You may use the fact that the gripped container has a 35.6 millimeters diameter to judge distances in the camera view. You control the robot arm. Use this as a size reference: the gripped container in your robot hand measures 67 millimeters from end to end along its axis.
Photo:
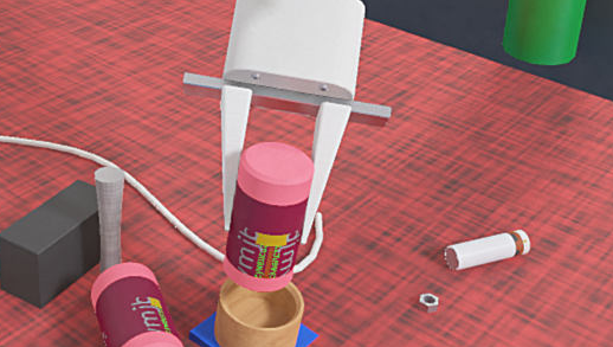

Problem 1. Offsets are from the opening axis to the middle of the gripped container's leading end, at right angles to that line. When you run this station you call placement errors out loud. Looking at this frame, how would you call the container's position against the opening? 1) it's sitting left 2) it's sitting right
1
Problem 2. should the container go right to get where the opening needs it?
yes
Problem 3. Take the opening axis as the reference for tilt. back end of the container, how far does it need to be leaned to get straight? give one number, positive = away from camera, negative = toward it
-3°
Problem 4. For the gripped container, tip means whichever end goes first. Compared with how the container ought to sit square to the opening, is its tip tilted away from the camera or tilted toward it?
Toward it
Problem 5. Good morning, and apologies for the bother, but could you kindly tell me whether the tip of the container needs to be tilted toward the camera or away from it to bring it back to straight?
Away
